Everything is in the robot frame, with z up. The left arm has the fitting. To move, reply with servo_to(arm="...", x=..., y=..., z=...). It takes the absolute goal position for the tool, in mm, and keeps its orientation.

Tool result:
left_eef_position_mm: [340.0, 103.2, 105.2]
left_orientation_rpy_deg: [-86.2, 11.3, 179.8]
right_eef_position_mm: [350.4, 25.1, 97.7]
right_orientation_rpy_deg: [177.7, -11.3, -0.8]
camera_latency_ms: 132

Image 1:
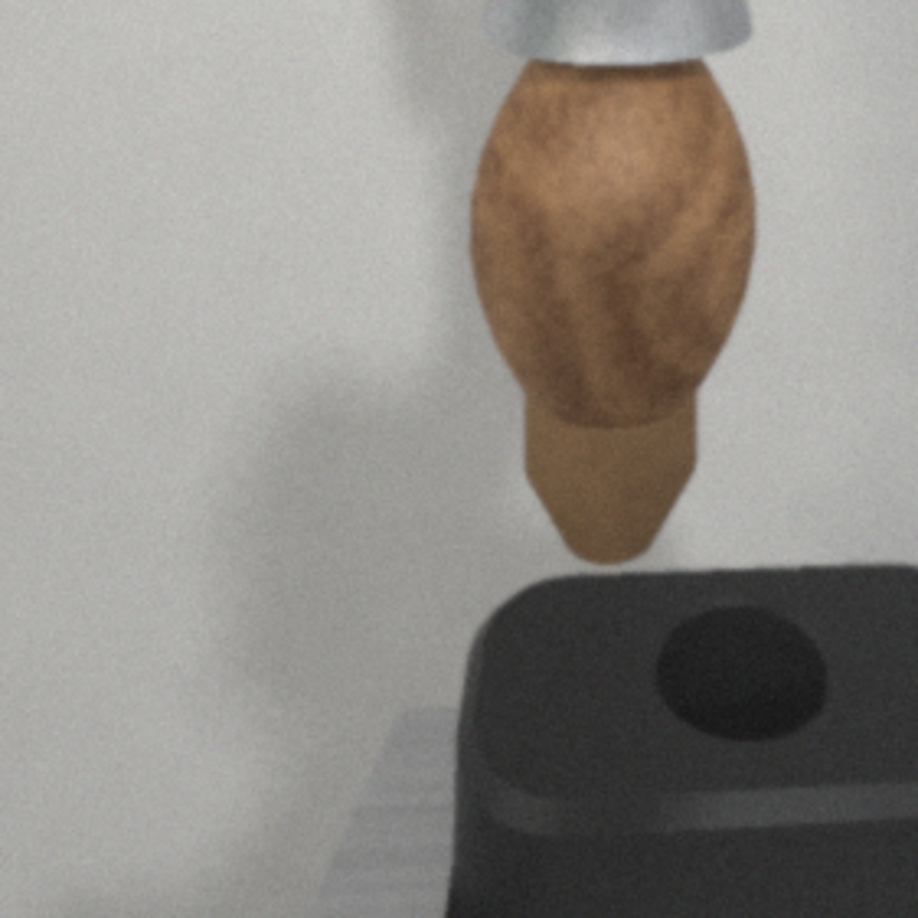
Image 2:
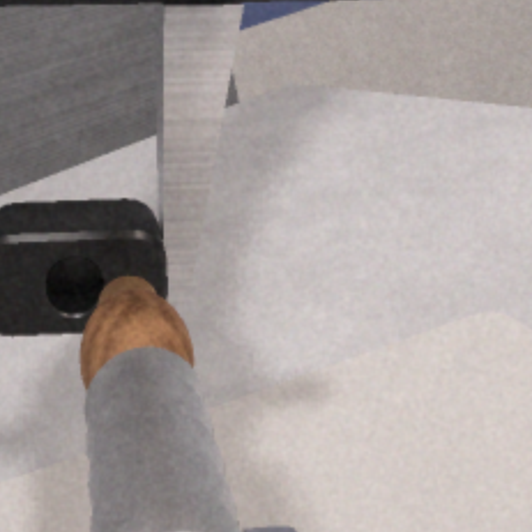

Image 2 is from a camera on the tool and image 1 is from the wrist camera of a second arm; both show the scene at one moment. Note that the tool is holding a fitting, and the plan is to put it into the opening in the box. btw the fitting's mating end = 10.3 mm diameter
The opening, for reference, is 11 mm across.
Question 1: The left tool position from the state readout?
[340.0, 103.2, 105.2]
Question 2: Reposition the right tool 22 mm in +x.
servo_to(arm="right", x=372.4, y=25.1, z=97.7)
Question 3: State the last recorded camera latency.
132 ms
